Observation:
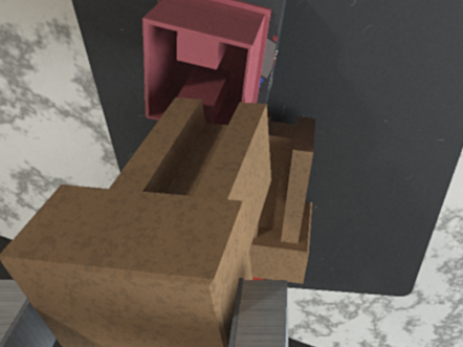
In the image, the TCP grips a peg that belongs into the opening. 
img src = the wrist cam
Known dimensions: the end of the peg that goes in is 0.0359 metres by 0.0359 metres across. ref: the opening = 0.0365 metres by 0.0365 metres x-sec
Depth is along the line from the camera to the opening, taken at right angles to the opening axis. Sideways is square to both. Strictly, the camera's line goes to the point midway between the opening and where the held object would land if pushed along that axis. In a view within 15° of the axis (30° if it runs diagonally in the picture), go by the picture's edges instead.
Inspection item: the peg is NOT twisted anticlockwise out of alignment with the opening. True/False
False

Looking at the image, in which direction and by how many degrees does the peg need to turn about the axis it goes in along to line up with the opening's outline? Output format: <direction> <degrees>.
clockwise 12

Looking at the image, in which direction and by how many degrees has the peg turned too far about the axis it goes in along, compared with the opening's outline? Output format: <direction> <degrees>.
counterclockwise 12

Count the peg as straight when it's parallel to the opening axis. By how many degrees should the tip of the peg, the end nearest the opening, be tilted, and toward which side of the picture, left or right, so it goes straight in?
3° to the left

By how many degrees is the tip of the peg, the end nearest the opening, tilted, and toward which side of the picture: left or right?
3° to the right

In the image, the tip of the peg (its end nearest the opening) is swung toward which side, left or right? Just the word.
right

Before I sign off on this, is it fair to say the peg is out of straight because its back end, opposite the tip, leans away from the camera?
Yes

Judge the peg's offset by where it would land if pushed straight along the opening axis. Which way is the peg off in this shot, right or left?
It's off to the right.

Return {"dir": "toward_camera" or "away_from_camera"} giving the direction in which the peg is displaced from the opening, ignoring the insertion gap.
{"dir": "away_from_camera"}
